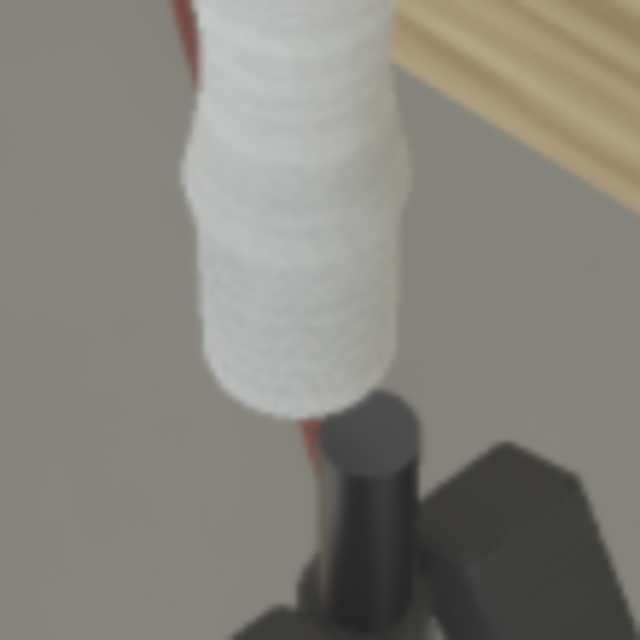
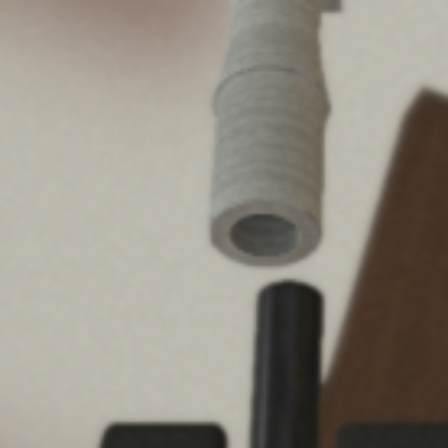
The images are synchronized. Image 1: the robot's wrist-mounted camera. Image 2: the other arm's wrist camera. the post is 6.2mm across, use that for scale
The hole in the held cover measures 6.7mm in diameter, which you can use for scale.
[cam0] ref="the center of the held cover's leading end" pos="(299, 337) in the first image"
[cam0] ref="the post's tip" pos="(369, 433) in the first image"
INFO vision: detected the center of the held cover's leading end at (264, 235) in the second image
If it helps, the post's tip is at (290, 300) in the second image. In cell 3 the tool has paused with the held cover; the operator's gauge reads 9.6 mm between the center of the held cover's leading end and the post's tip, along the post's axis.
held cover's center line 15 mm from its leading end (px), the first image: (297, 184)
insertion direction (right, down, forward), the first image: [-0.01, 0.59, 0.81]
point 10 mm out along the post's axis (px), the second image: (293, 212)
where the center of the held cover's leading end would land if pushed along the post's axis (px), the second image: (260, 319)
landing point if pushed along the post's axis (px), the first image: (300, 424)
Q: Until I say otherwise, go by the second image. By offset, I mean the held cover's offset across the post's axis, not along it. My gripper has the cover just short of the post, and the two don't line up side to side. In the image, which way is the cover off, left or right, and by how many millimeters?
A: Left, 3 mm
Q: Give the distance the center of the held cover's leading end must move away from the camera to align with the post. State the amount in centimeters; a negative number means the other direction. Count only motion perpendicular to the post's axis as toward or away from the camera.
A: -0.3
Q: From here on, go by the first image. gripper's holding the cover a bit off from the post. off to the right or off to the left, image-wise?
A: to the left
